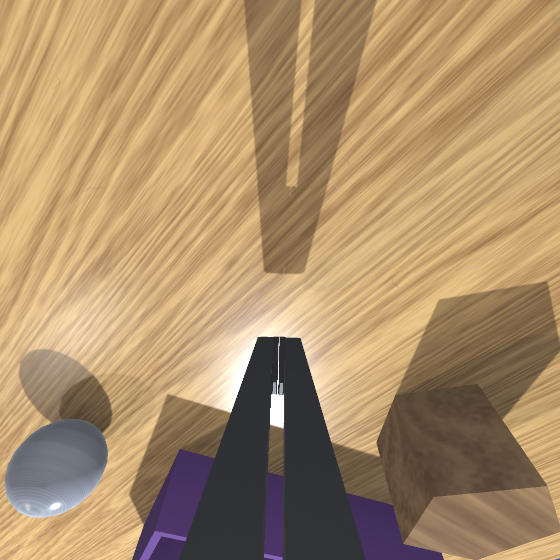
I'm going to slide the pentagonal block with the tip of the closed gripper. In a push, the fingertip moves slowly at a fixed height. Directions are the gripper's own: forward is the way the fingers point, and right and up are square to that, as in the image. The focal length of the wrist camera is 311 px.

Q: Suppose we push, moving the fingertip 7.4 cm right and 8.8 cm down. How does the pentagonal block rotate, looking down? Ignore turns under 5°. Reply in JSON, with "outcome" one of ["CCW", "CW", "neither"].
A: {"outcome": "CCW"}

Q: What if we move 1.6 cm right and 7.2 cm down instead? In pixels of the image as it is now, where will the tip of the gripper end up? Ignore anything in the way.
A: (308, 459)
